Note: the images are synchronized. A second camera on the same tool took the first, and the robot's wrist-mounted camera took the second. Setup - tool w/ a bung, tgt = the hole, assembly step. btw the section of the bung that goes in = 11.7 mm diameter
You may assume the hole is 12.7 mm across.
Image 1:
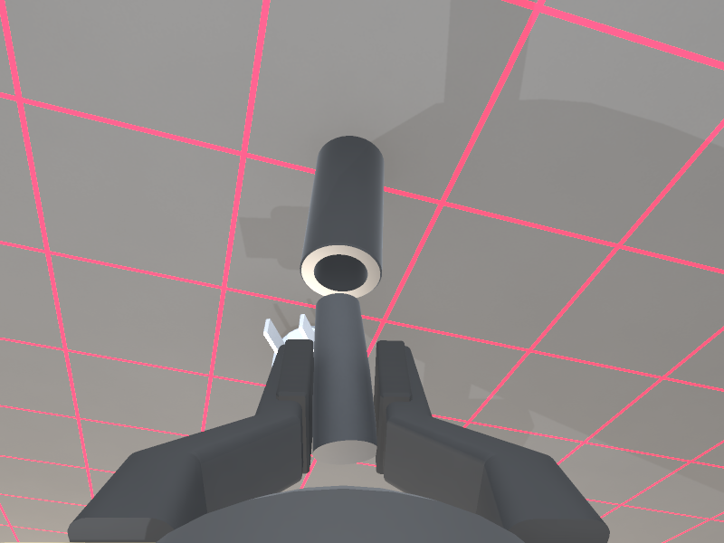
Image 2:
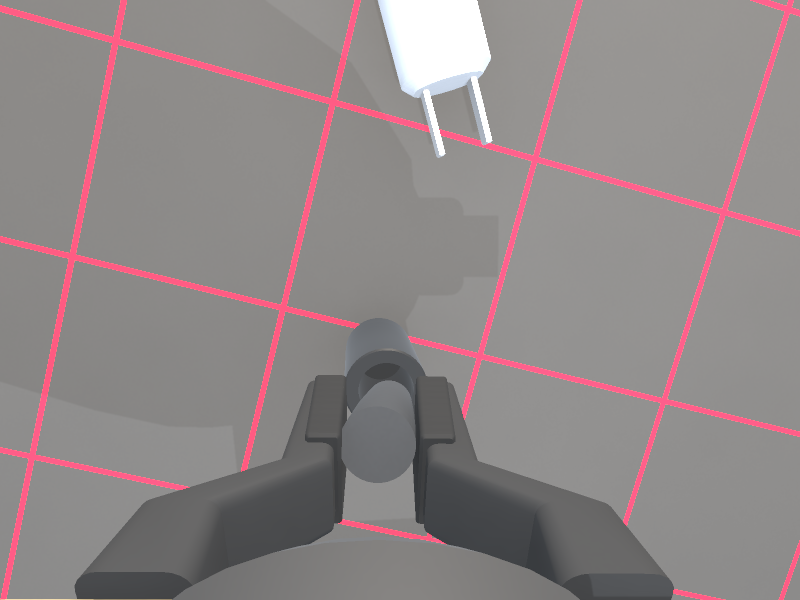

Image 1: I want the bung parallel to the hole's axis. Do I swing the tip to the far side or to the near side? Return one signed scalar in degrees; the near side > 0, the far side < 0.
-5.2
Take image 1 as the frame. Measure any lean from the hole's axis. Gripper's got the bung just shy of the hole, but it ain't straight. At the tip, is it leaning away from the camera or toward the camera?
Toward
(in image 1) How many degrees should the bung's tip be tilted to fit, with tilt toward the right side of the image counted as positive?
6.8°
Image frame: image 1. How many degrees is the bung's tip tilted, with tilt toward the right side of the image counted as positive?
-6.8°
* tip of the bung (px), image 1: [337, 306]
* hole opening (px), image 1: [340, 273]
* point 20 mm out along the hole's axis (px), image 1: [334, 343]
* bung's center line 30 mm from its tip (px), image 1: [345, 436]
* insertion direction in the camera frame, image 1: [0.04, -0.73, 0.69]
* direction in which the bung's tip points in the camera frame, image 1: [-0.07, -0.79, 0.61]
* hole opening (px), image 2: [386, 390]
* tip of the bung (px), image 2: [388, 403]
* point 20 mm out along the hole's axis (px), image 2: [391, 418]
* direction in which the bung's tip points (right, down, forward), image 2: [0.04, -0.04, 1.00]
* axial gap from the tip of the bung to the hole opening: 10 mm
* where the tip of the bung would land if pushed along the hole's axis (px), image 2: [386, 390]
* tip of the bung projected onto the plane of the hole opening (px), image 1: [340, 273]
